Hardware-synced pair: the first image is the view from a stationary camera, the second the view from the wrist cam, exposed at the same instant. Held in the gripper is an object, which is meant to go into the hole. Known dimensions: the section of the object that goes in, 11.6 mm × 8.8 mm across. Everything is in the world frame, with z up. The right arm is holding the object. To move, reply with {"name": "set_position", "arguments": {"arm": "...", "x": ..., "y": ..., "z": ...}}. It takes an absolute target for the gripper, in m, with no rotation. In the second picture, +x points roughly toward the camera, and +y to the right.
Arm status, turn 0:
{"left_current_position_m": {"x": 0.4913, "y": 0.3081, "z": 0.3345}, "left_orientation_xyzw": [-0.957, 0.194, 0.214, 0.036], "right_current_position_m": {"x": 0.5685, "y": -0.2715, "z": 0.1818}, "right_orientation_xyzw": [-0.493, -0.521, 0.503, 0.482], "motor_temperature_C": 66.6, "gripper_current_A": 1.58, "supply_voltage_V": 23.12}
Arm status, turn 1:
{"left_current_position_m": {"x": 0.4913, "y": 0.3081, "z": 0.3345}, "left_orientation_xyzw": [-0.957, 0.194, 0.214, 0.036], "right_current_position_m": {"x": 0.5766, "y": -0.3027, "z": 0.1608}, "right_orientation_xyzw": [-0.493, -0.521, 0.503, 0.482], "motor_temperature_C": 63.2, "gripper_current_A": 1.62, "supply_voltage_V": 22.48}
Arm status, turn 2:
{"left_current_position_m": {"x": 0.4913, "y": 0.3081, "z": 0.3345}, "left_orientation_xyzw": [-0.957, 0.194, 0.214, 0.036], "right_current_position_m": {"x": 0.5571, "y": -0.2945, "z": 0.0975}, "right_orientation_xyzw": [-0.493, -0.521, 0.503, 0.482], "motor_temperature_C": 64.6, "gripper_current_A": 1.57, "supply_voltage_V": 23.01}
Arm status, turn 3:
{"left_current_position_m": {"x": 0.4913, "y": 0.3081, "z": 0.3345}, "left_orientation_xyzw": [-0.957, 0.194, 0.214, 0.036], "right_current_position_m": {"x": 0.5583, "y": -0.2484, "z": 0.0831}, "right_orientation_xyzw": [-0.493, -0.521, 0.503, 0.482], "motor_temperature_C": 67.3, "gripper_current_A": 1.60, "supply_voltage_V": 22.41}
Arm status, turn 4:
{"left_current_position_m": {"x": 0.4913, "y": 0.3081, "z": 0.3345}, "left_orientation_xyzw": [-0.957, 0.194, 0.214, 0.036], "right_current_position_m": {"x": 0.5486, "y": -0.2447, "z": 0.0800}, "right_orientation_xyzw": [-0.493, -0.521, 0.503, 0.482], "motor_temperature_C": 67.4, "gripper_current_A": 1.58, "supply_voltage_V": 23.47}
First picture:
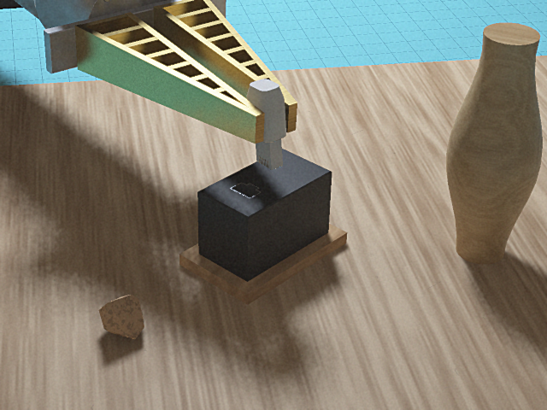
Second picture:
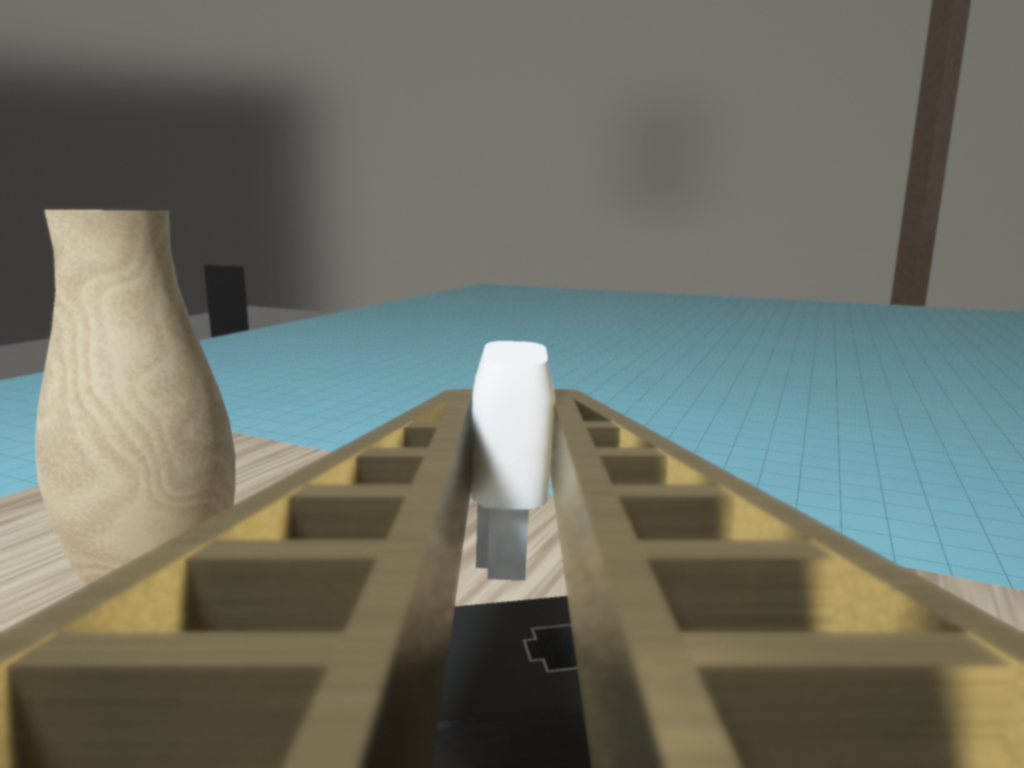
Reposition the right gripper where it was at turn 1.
{"name": "set_position", "arguments": {"arm": "right", "x": 0.5766, "y": -0.3027, "z": 0.1608}}

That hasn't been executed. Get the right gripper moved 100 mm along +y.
{"name": "set_position", "arguments": {"arm": "right", "x": 0.5486, "y": -0.1447, "z": 0.0800}}

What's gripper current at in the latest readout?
1.58 A
